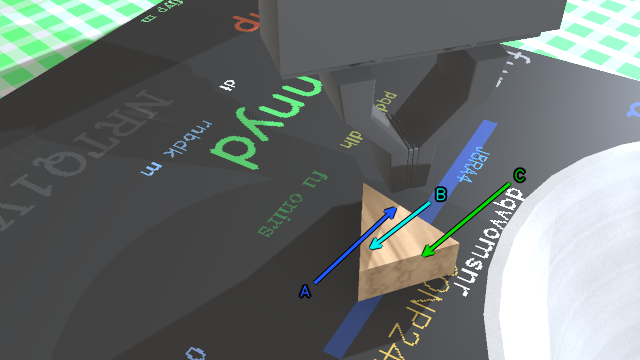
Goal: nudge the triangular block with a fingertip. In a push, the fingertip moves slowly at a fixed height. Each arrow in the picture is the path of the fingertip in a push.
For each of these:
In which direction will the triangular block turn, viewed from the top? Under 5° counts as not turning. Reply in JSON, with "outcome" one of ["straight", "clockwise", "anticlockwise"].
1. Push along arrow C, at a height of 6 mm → {"outcome": "clockwise"}
